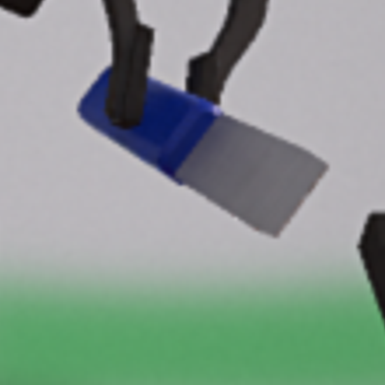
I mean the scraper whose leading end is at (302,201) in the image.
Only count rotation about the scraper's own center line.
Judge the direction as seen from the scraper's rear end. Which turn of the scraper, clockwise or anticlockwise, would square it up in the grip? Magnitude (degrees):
Clockwise, 16°
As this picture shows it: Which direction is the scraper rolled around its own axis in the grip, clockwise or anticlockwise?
Clockwise
